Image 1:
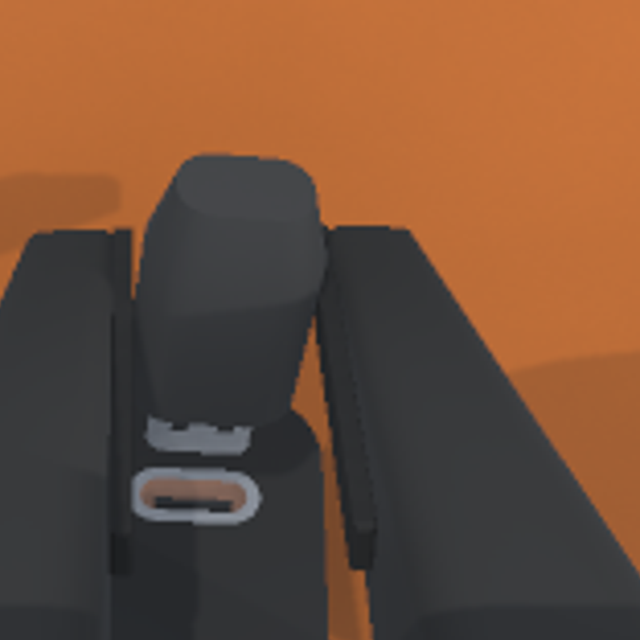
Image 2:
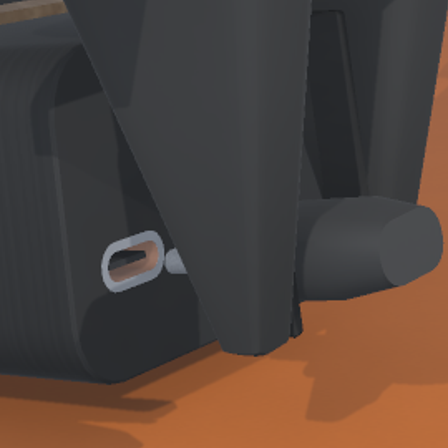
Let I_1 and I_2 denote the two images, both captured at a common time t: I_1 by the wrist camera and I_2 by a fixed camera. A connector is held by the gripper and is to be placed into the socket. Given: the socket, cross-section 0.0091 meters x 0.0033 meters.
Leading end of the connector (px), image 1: (196, 440)
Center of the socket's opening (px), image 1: (193, 495)
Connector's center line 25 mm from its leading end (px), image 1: (239, 221)
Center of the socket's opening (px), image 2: (133, 261)
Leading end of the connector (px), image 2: (189, 253)
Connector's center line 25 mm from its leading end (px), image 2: (382, 246)
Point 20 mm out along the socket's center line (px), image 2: (292, 267)
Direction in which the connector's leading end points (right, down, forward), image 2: [-0.70, 0.08, 0.71]
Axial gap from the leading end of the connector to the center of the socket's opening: 8 mm
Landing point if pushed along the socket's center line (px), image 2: (131, 251)
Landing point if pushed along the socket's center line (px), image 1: (195, 506)
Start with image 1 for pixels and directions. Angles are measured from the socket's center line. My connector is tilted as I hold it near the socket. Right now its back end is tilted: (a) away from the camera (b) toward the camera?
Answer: b
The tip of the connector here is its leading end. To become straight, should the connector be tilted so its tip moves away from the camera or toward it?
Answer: It should be tilted so its tip moves toward the camera.
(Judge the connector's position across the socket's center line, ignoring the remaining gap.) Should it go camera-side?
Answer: No.
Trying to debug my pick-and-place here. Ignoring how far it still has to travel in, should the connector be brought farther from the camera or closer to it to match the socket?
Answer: Farther
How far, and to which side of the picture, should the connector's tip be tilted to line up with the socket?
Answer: 6.6° to the right
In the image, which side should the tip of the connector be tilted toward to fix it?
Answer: Right
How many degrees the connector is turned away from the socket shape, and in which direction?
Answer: 4.5° counterclockwise
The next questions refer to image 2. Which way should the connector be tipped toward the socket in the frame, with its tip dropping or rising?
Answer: rising
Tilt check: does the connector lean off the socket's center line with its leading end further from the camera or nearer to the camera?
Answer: Further
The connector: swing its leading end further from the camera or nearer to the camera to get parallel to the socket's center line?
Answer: Nearer
